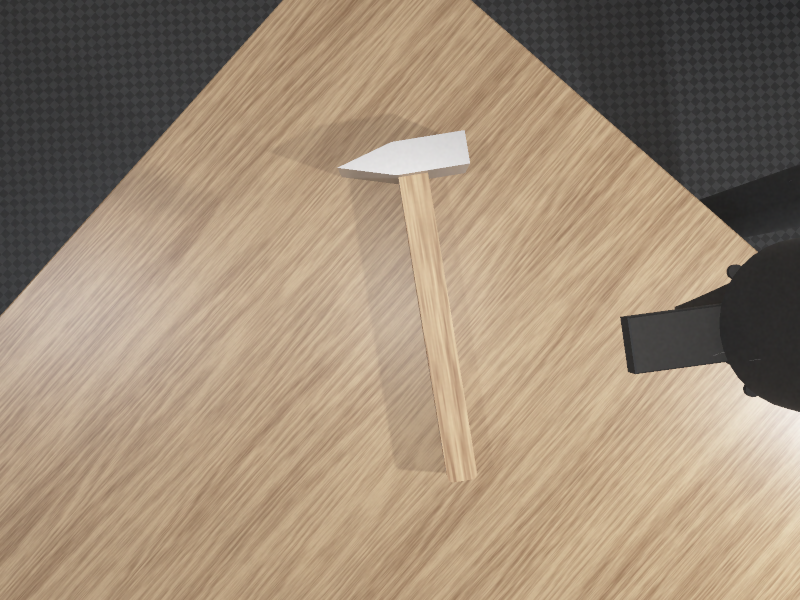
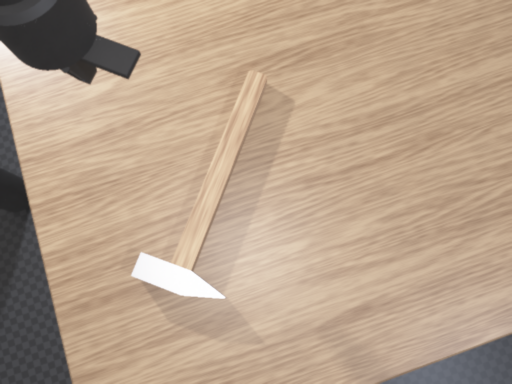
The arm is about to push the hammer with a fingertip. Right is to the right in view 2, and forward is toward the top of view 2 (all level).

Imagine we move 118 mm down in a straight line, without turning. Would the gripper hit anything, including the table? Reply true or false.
true
